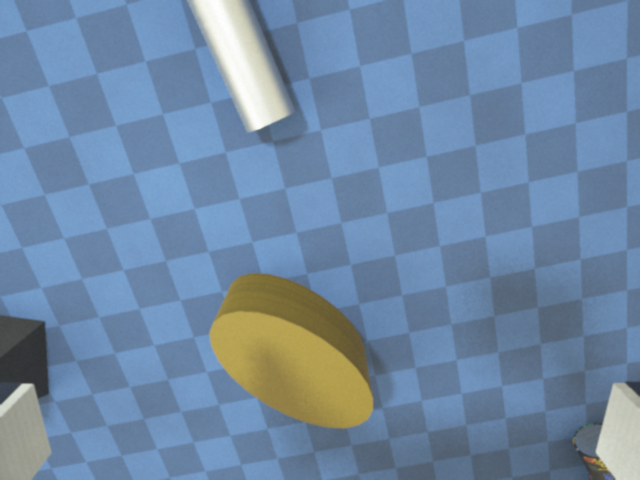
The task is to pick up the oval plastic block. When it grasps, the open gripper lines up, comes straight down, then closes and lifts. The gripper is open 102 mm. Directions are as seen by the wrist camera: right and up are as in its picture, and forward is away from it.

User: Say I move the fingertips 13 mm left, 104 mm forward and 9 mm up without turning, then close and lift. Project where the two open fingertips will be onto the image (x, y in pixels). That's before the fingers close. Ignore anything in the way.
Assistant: [168, 295] and [411, 295]

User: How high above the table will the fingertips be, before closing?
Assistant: 21 mm

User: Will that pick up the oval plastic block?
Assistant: No
